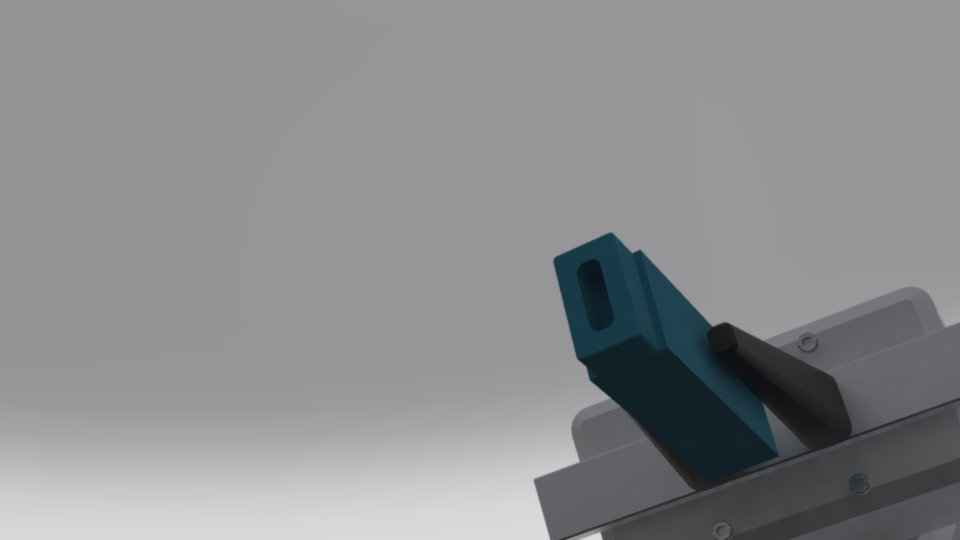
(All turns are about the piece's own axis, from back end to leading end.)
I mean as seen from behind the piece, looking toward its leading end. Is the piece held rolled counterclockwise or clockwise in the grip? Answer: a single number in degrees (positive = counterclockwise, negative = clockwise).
0
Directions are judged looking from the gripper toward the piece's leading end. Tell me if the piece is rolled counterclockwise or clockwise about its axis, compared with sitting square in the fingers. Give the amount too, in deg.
0 degrees
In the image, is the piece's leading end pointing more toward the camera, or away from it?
Toward
